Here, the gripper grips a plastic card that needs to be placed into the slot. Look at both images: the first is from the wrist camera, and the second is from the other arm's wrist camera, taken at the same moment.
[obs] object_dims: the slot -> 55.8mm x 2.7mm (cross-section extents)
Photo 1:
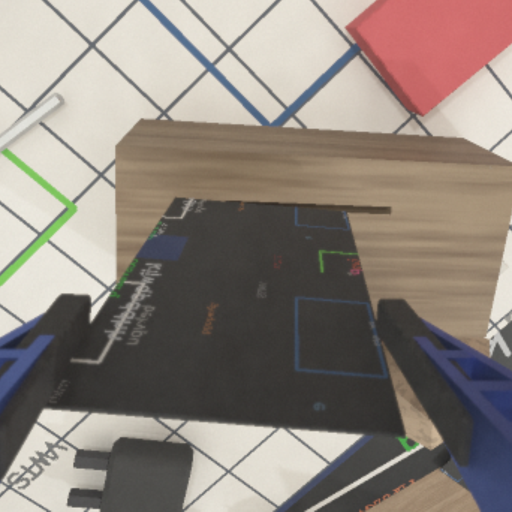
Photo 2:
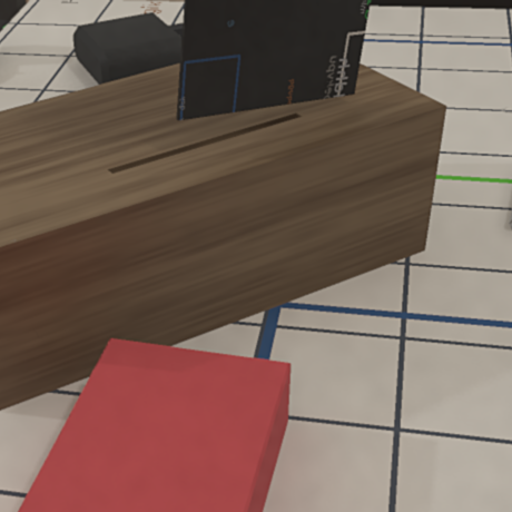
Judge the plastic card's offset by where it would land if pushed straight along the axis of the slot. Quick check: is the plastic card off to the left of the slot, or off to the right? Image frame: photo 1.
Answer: It's off to the left.
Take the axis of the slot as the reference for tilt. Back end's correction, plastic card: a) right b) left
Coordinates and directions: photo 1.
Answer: a
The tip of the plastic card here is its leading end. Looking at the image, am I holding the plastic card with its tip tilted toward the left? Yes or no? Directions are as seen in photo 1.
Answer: No
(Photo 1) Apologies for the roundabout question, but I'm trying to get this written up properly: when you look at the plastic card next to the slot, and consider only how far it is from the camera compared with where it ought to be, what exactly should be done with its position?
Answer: Move it farther from the camera
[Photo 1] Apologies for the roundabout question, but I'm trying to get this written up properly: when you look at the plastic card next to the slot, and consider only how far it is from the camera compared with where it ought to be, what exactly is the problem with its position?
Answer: It's too close to the camera
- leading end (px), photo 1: (261, 205)
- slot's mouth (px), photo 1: (310, 207)
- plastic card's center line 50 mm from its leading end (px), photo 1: (245, 290)
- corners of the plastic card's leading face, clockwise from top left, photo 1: (179, 197), (342, 211), (342, 213), (179, 199)
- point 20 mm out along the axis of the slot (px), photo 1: (320, 232)
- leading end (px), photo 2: (269, 106)
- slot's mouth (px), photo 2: (208, 142)
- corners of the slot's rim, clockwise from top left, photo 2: (107, 169), (296, 112), (302, 116), (112, 173)
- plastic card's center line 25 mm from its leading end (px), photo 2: (282, 3)
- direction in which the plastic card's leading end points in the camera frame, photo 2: [-0.05, 0.81, 0.58]
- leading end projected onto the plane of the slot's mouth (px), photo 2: (268, 128)
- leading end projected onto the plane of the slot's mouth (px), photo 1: (260, 199)
